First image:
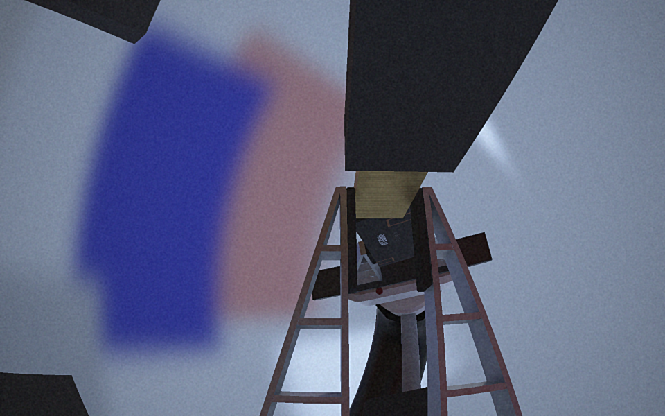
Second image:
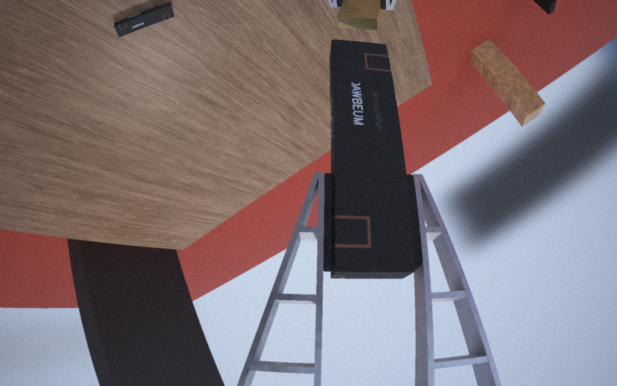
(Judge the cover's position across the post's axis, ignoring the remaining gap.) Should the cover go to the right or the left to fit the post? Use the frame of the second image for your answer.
It should go to the left.
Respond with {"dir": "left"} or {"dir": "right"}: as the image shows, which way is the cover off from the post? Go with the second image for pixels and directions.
{"dir": "right"}
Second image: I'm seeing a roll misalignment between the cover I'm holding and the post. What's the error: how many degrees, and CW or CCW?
13.2° CW
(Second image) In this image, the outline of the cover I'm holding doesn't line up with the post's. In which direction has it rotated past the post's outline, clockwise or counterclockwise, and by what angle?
Clockwise, 13.2°.
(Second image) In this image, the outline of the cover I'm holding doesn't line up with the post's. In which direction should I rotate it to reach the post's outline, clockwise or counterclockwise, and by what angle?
Counterclockwise, 13.2°.
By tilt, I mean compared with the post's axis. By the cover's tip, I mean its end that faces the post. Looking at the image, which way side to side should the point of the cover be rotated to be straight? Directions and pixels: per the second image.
Right
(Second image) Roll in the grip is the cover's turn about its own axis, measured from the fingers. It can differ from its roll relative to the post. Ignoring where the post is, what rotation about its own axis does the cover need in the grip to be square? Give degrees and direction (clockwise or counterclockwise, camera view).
4.1° counterclockwise
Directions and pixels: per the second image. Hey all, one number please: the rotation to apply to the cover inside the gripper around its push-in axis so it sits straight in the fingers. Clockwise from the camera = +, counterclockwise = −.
-4.1°
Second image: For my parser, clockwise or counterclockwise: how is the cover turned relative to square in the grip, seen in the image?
clockwise
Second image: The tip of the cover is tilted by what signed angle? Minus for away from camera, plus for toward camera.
-3.4°
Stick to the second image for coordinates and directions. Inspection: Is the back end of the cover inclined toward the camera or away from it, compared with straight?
The back end is inclined 3.4° toward the camera.
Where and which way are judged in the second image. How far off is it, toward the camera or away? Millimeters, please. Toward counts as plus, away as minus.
-6.3 mm
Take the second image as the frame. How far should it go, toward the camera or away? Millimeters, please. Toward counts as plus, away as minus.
+6.3 mm
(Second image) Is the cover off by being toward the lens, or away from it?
Away from the lens, 6.3 mm.
